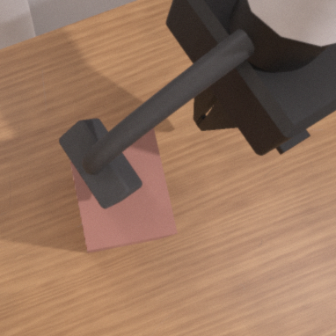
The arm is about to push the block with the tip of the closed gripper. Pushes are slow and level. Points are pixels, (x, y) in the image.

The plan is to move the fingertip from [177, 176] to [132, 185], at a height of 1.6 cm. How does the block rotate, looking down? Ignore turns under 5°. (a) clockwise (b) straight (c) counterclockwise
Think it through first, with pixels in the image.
In the image, it goes mostly left.
The center of mass is at [117, 195]. Projected to the push's height, it's at [115, 200].
The push's line passes above the center of mass.
Pushing left, above the center of mass, turns it counterclockwise.
Answer: c
